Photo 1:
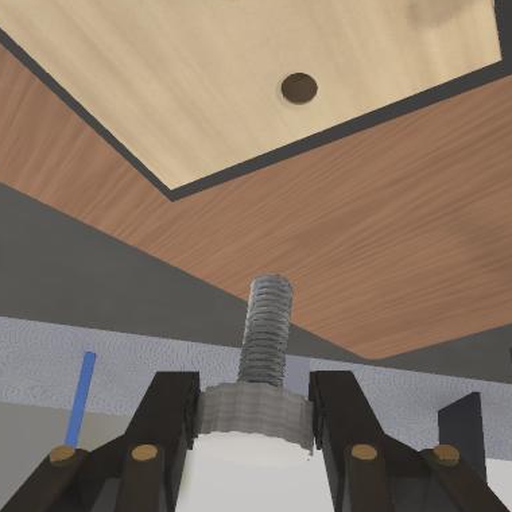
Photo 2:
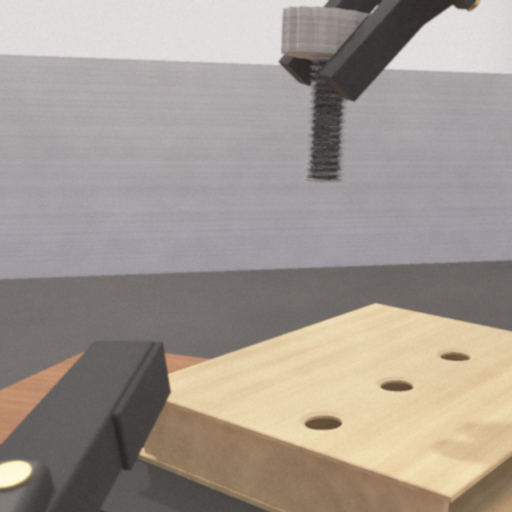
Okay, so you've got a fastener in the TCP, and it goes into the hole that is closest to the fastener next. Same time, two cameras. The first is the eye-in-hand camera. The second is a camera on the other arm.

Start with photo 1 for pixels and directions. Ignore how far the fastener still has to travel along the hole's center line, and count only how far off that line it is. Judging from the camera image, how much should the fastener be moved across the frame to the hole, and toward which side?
3 mm toward the right
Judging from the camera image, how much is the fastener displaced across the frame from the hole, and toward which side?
3 mm toward the left
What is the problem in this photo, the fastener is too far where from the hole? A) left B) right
A
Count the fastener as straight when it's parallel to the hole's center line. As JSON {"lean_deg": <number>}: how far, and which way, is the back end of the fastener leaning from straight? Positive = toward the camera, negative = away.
{"lean_deg": 4}
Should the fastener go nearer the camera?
No
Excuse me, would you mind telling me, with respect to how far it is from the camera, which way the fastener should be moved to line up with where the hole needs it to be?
Farther from the camera
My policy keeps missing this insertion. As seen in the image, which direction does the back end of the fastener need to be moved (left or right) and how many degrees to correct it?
Right, 2 degrees
